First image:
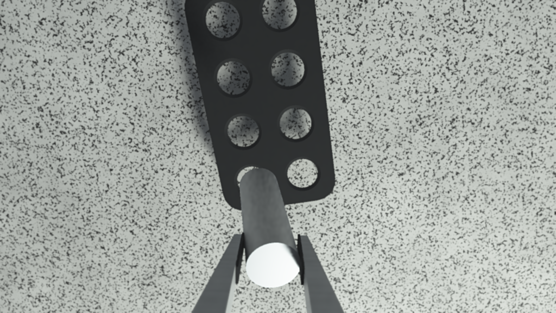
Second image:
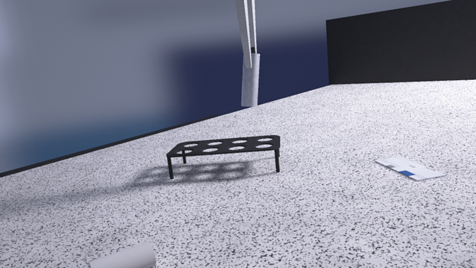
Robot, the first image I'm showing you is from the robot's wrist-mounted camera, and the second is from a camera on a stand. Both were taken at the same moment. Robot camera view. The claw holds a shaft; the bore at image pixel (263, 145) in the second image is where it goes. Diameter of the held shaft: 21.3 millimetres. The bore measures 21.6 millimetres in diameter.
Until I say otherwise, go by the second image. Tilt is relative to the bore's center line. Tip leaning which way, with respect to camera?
Toward the camera.
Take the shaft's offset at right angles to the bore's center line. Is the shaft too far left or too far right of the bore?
left
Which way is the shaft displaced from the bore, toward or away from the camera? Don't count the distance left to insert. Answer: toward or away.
away
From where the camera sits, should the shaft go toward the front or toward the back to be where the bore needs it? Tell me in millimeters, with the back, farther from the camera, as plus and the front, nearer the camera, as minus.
-10.9 mm
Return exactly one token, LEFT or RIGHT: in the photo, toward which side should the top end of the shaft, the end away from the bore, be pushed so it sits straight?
LEFT
